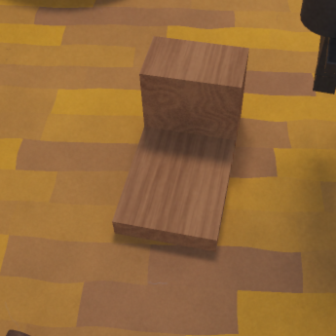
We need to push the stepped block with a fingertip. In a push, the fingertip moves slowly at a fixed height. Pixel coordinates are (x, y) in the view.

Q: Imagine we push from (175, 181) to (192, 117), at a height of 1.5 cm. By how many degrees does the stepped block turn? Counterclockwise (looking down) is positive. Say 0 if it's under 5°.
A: 0
